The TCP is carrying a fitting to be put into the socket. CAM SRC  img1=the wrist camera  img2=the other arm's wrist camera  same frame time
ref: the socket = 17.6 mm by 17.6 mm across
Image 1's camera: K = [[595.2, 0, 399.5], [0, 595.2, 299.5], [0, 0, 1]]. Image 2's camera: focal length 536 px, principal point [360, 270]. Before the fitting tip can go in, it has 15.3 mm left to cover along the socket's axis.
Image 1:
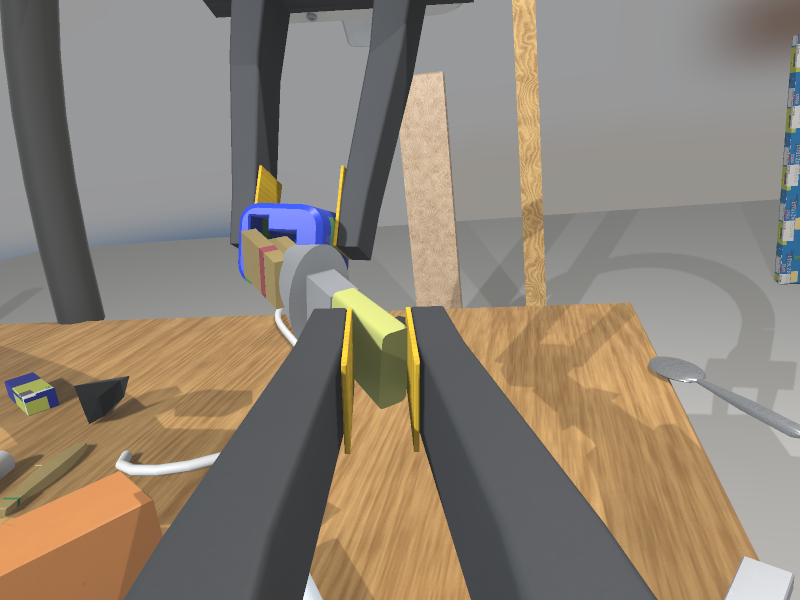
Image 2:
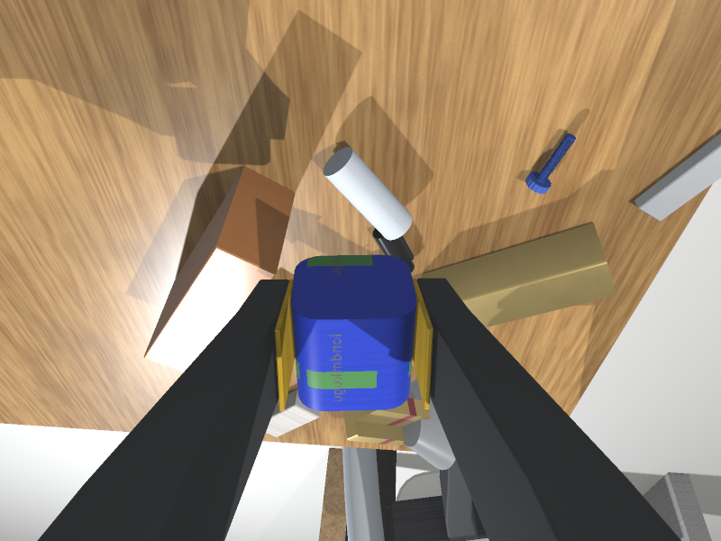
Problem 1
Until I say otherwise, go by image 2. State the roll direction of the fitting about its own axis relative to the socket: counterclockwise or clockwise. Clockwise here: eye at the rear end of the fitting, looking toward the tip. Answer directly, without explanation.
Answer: counterclockwise
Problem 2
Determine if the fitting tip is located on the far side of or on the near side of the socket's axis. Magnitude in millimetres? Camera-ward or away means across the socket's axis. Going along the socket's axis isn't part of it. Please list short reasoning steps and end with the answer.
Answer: Image 2: tip at [359, 408], socket at [345, 380]
Image 1: tip at [264, 248], socket at [271, 241]
Let g be the gap along the axis, d the offset away from image 2's camera, and s the offset to the right in image 2
s ≈ 4.4 mm
In image 2 it looks 9.0 mm out along the axis: 0.71 g - 0.7 d + 0.01 s = 9.0
In image 1 it looks 2.4 mm across the axis (down is positive): 1.0 d - 0.08 s = 2.4
Solving: g = 15.3 mm, d = 2.8 mm
=> far side, 2.8 mm
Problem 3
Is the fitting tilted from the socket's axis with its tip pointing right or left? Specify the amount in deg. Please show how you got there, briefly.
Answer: Tip at [359, 408]
30 mm back along its center line: [419, 417]
If it were straight, that would be at [359, 468]
The difference has a component of 60.9 px right
At about 2.83 px/mm, that's 60.9 / 2.83 = 21.5 mm
Its rear end leans asin(21.5 / 30) = 46° that way, so its tip points left
=> left, 46°
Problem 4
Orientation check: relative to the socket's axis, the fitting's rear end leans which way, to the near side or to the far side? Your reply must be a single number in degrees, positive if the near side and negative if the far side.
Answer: -34
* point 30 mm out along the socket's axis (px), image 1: [230, 237]
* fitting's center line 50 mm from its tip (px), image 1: [339, 317]
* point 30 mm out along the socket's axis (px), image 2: [346, 446]
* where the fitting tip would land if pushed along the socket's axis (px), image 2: [360, 373]
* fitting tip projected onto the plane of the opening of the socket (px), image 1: [283, 249]
